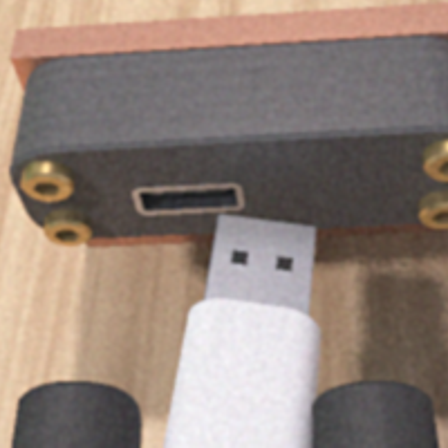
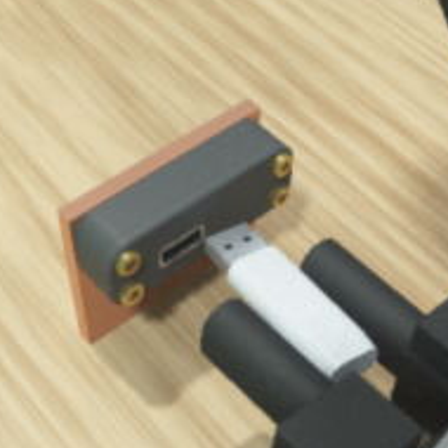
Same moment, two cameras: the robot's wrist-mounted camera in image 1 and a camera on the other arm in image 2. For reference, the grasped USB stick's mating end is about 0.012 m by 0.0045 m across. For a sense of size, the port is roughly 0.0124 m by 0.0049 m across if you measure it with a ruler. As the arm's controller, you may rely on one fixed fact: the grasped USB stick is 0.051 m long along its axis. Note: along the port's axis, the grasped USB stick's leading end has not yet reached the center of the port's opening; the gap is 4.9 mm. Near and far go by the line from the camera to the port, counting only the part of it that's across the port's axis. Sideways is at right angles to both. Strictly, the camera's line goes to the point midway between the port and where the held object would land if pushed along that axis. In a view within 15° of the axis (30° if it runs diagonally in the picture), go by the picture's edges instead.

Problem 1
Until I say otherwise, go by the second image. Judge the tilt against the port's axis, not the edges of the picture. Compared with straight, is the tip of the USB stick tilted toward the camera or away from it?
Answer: The tip is tilted 10° away from the camera.
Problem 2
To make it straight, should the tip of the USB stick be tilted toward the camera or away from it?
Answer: The tip should be tilted 10° toward the camera.
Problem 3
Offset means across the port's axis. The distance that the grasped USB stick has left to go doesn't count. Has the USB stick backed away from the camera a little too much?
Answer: Yes
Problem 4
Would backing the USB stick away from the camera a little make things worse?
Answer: Yes
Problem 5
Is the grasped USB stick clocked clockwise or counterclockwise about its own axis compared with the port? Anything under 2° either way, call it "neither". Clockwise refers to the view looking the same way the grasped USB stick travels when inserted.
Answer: Clockwise
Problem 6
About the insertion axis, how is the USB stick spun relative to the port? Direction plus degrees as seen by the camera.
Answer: CW 5°
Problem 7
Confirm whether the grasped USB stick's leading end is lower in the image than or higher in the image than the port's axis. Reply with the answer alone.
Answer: Higher
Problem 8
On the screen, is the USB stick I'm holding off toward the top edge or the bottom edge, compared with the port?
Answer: top
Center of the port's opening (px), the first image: (188, 199)
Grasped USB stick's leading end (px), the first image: (266, 230)
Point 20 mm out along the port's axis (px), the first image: (183, 361)
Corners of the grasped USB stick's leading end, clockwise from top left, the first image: (219, 212), (316, 225), (314, 247), (218, 234)
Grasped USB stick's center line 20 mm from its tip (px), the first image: (245, 392)
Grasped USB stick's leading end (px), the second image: (225, 236)
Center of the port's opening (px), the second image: (181, 246)
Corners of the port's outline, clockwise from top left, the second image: (161, 252), (200, 227), (201, 239), (162, 265)
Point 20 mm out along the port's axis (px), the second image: (235, 295)
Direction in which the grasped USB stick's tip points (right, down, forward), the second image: [-0.60, -0.52, 0.60]
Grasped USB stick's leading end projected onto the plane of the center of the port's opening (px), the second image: (212, 225)
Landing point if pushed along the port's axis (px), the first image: (265, 194)
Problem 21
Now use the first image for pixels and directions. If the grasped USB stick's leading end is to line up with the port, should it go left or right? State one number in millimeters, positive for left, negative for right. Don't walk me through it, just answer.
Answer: 9.8
